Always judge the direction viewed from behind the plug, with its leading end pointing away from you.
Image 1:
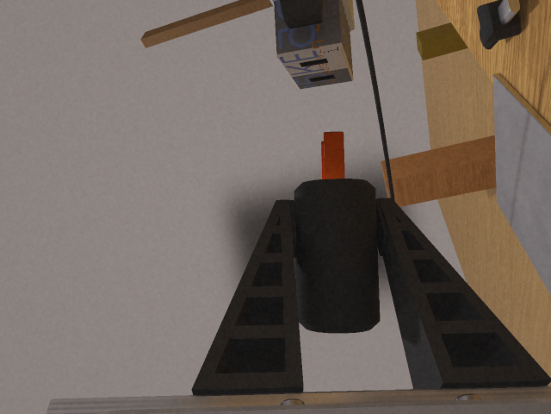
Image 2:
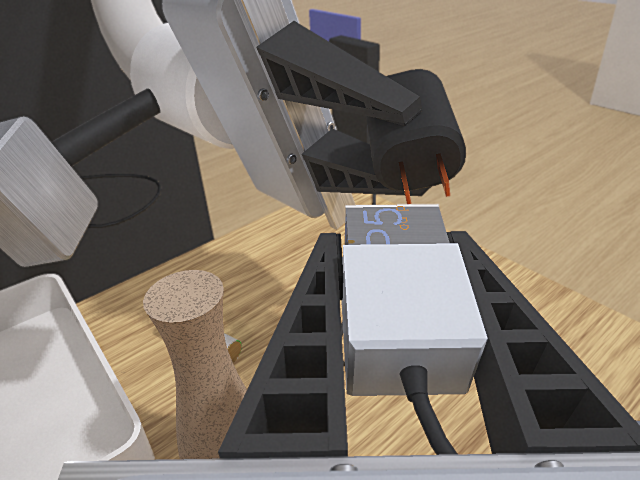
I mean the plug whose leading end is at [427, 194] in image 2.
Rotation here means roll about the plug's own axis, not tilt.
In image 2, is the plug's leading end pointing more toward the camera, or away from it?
toward
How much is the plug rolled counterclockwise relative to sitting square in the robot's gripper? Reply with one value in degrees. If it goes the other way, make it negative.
3
